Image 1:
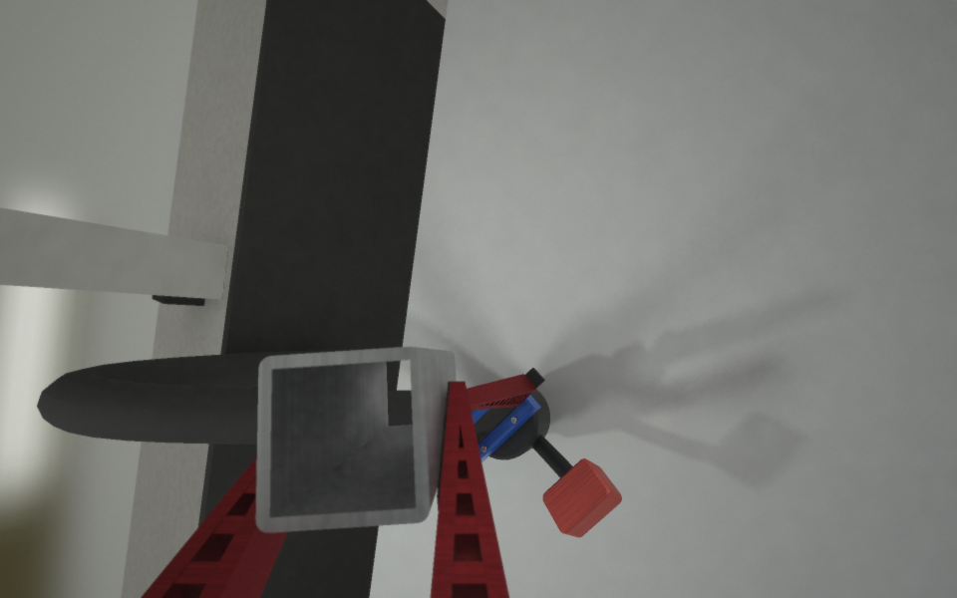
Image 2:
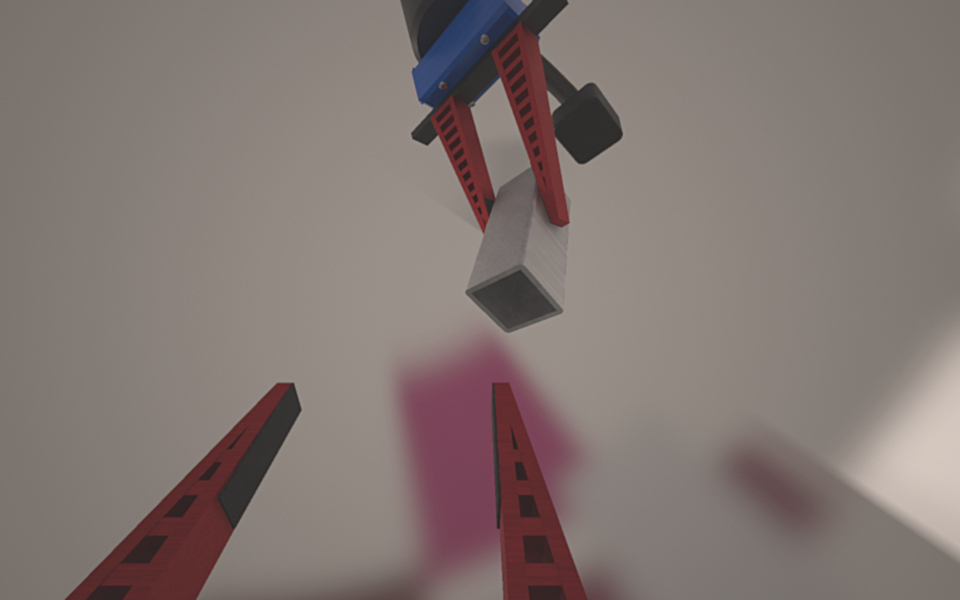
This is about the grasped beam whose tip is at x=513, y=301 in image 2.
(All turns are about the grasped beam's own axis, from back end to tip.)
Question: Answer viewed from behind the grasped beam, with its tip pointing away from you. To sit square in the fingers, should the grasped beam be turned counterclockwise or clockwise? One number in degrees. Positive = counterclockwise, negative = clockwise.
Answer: -4

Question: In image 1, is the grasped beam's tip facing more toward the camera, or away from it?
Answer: Away

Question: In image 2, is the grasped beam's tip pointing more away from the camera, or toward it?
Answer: Toward

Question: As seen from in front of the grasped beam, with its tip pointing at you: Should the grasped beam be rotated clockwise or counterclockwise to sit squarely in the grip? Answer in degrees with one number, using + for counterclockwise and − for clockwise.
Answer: 4

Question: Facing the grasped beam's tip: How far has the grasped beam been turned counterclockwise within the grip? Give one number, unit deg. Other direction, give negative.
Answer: -4
